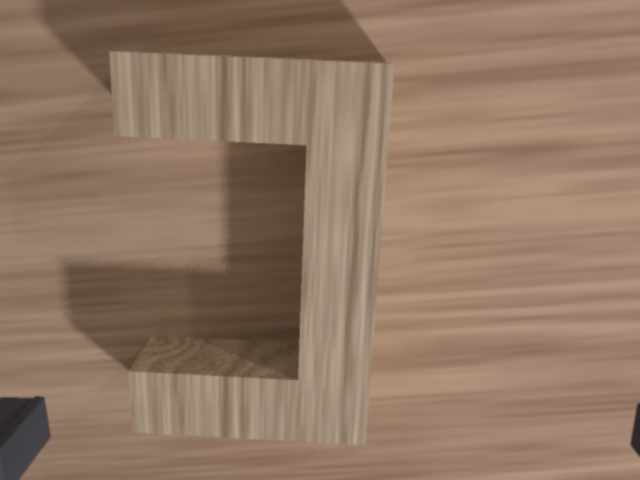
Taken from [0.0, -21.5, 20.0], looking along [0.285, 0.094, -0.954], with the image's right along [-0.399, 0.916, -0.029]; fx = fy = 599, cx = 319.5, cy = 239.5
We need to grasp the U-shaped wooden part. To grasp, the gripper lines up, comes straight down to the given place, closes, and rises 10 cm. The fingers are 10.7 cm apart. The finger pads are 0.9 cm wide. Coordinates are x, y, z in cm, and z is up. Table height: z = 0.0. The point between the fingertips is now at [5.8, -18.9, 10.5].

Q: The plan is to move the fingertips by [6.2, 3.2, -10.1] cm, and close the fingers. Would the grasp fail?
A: Yes.

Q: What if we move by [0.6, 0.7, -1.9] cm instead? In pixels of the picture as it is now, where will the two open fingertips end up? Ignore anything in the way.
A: [110, 397] and [602, 403]

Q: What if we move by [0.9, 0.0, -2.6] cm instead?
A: [89, 382] and [556, 387]
